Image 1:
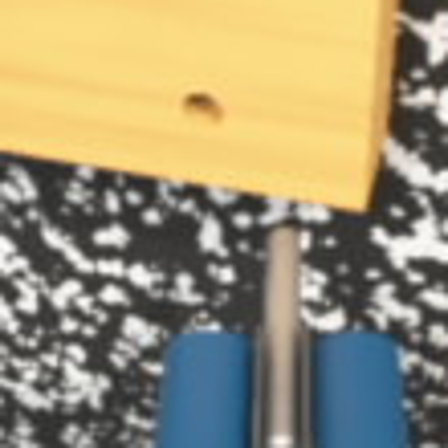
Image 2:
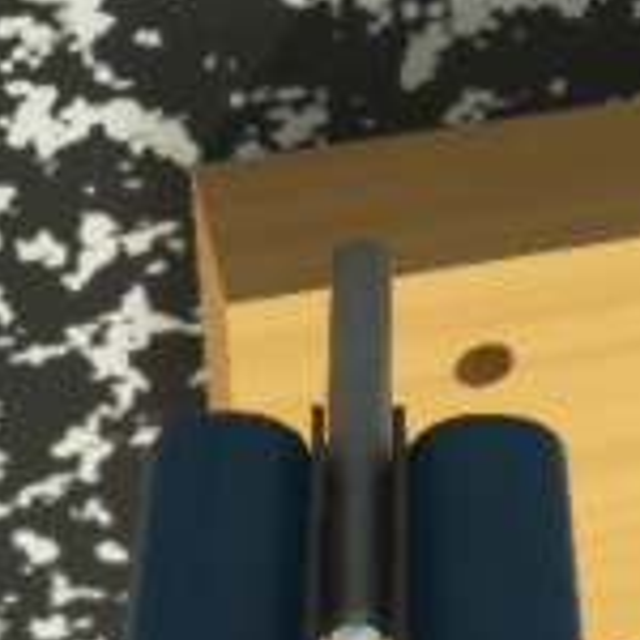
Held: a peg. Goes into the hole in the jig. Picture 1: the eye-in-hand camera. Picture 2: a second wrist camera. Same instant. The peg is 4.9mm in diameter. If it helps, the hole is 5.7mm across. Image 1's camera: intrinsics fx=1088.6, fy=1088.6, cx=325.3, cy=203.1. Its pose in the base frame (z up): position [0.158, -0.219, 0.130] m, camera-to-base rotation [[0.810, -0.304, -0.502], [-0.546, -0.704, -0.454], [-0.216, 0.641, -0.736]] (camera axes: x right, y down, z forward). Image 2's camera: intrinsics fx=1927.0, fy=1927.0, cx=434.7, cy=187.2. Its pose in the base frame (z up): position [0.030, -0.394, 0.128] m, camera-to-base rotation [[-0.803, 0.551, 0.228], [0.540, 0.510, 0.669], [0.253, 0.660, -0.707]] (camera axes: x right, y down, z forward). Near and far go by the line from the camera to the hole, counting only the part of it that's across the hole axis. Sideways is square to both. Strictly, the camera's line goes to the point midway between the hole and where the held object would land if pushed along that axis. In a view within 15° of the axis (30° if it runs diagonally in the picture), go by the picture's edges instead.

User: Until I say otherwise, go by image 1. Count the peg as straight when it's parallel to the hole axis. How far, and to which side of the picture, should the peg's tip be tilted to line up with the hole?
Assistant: 13° to the right

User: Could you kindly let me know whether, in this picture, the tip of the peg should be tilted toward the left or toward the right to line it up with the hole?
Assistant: The tip should be tilted toward the right.

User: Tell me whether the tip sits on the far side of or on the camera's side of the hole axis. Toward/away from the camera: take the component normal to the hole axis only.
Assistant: Far side

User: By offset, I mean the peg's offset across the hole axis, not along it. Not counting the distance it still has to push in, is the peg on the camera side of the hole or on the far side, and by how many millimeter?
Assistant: On the far side, 13.8 mm.

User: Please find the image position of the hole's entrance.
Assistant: (202, 110)

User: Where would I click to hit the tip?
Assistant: (284, 236)

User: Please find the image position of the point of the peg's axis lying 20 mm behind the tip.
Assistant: (282, 343)

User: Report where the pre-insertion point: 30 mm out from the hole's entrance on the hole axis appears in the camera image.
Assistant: (124, 262)

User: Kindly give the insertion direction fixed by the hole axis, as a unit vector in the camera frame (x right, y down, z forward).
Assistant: [0.22, -0.64, 0.74]

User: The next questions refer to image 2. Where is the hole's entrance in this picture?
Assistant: (484, 365)

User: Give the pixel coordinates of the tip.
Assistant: (361, 253)

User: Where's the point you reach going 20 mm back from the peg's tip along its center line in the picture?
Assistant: (358, 443)

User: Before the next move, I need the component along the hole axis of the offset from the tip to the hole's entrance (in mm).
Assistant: 2.1

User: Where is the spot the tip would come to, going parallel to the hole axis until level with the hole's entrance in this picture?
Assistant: (355, 236)

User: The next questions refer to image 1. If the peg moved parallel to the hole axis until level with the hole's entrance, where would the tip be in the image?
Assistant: (287, 227)
